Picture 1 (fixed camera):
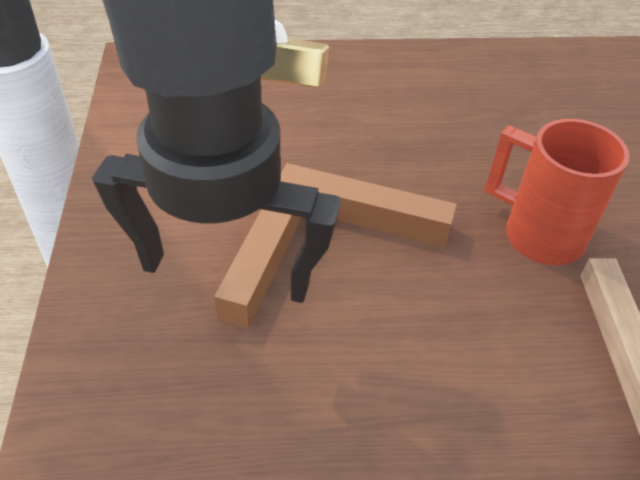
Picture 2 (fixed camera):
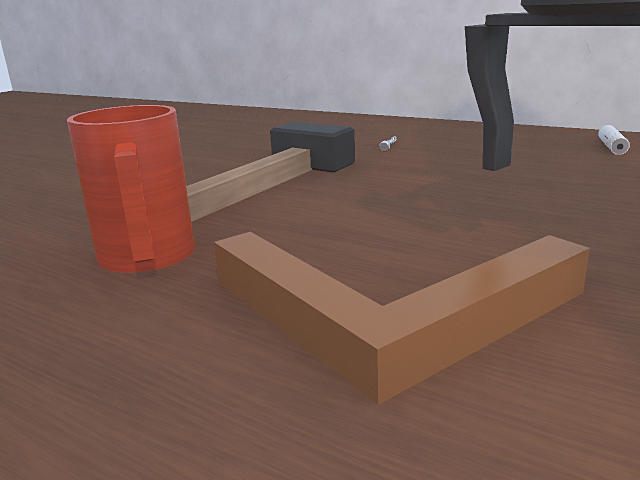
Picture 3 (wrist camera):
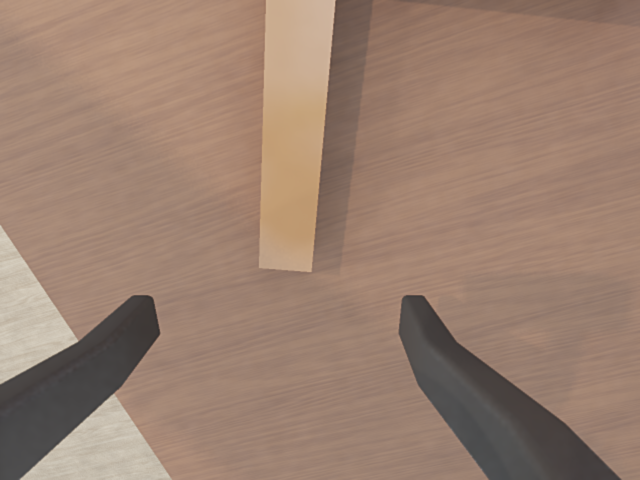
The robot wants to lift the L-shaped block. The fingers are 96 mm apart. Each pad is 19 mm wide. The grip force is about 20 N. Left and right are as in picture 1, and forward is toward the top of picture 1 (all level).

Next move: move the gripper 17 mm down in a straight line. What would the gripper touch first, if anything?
Nothing
